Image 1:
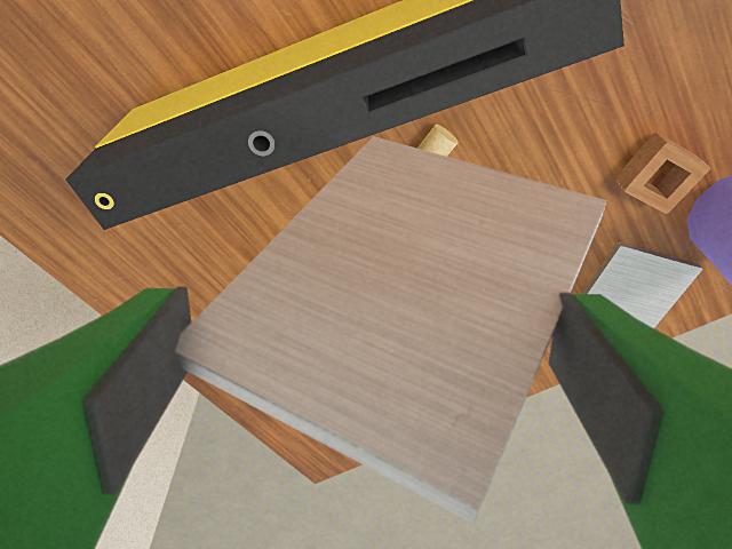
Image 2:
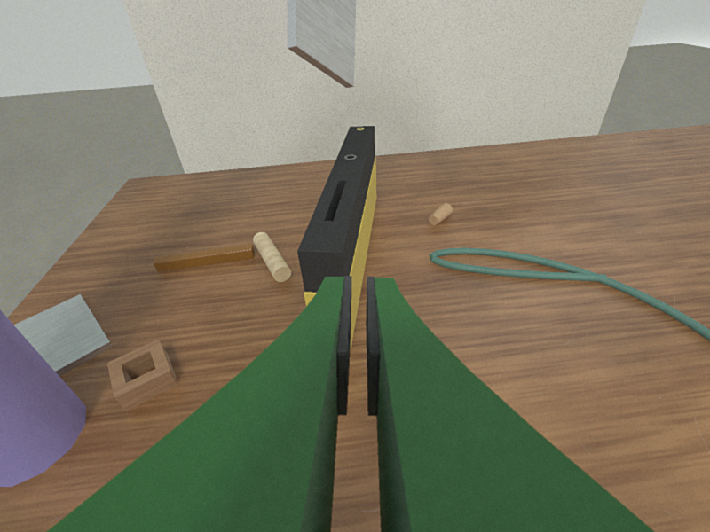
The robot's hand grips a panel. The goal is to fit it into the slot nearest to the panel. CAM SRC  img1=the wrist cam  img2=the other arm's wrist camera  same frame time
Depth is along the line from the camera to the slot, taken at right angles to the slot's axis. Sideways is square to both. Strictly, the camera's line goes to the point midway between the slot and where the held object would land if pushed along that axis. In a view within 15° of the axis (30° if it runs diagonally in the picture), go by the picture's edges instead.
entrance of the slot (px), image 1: (442, 77)
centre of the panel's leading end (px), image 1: (479, 174)
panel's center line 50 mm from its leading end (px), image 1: (381, 316)
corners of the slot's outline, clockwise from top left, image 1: (363, 97), (522, 38), (525, 55), (368, 112)
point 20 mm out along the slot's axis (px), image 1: (449, 95)
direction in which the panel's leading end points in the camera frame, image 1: [0.49, -0.65, 0.58]
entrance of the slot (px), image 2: (336, 198)
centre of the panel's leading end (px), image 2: (324, 69)
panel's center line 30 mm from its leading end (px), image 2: (325, 12)
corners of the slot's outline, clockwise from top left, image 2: (338, 179), (346, 179), (333, 220), (323, 220)
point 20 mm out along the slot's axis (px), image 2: (333, 170)
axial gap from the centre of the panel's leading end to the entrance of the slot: 79.9 mm
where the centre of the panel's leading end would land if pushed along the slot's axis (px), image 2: (336, 198)
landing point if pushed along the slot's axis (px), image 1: (442, 76)
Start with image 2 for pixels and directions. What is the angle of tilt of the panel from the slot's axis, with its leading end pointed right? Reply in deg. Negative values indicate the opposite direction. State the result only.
-7
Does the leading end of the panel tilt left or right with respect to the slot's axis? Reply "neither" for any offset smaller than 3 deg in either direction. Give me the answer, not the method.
left
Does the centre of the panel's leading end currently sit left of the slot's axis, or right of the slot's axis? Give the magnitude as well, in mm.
right, 0.1 mm
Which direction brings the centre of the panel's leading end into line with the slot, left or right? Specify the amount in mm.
left, 0.1 mm
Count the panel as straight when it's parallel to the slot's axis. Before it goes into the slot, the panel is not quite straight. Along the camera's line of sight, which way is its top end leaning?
Away from the camera
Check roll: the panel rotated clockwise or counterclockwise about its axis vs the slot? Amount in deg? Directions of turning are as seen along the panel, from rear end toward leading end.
clockwise, 21 deg
